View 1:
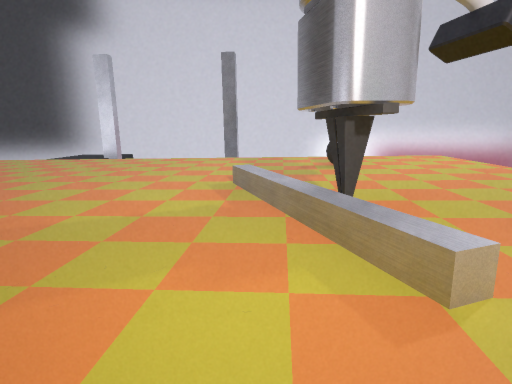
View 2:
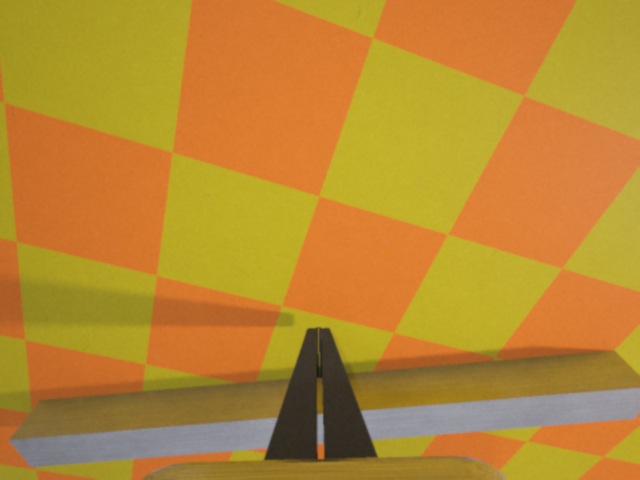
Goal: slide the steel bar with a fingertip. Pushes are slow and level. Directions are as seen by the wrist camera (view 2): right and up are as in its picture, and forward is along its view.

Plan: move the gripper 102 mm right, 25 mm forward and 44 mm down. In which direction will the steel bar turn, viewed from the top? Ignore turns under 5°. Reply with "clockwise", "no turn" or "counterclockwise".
clockwise

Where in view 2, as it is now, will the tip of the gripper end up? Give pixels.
[540, 413]

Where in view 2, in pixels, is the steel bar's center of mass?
[321, 408]
